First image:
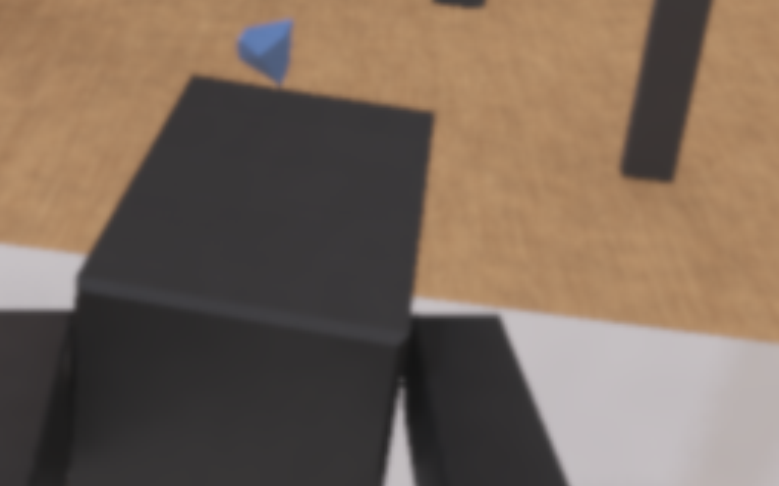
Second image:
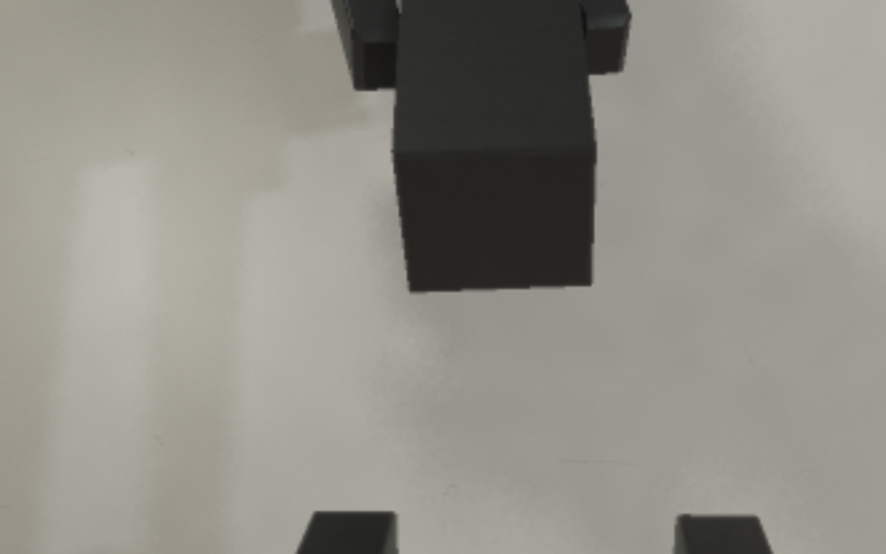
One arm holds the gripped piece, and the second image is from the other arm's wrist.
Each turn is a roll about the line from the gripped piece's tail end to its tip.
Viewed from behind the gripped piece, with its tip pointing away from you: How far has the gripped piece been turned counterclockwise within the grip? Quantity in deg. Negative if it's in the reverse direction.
-5

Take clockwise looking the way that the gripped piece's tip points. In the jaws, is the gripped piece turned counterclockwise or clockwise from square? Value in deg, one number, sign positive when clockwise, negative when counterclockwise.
5

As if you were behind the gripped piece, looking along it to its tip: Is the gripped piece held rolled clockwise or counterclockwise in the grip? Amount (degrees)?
5° clockwise
